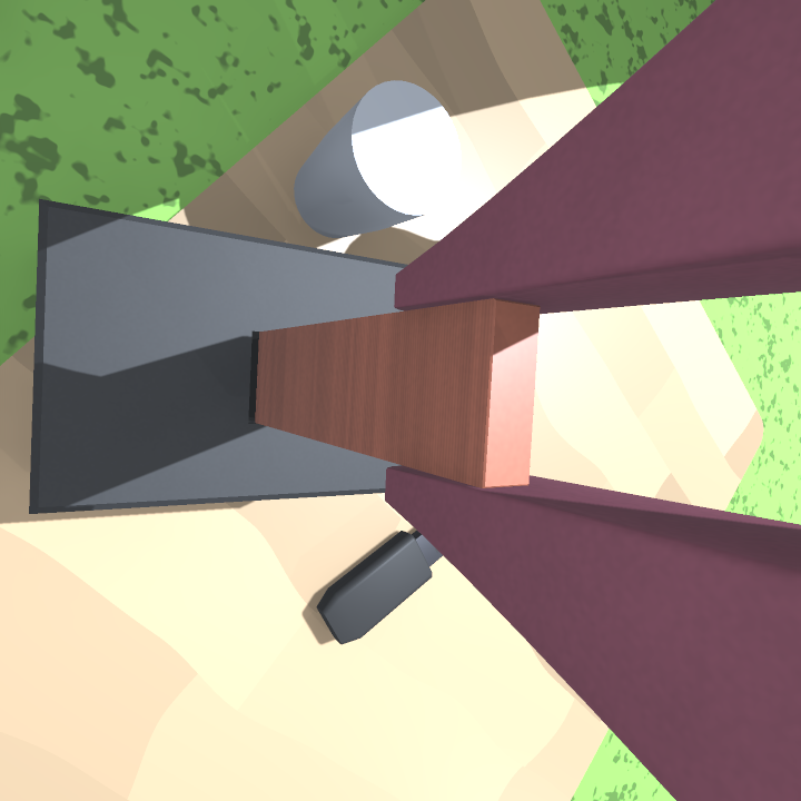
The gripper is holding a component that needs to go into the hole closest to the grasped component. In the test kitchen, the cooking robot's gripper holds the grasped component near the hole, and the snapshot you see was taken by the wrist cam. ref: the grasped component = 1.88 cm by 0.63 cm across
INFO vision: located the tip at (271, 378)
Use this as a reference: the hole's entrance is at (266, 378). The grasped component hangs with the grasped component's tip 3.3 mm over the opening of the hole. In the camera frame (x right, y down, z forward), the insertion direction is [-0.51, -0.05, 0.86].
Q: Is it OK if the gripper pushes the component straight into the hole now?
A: Yes. It's lined up and straight, so guide it straight in.
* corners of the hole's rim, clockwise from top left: (252, 331), (284, 334), (280, 423), (248, 423)
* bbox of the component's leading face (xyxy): [254, 331, 288, 423]
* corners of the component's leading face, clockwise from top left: (259, 331), (288, 334), (283, 423), (254, 422)
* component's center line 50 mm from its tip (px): (394, 386)
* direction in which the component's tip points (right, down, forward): [-0.52, -0.06, 0.85]
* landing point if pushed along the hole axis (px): (266, 378)
